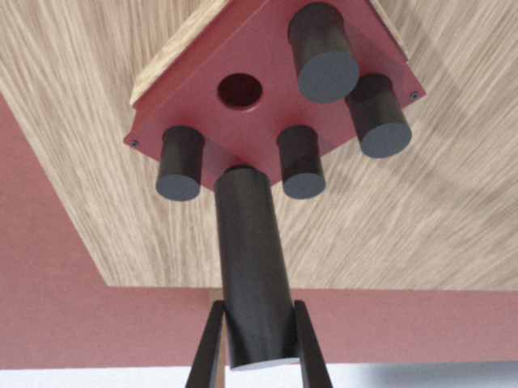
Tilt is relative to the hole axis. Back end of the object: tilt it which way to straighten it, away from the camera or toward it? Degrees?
Toward the camera, 5°

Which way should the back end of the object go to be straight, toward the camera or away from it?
Toward the camera, by 5°.

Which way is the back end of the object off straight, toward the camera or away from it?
Away from the camera, by 5°.

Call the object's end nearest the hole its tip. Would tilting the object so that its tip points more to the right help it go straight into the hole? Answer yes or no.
yes

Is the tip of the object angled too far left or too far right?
Too far left

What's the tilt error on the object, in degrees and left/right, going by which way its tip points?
6° left
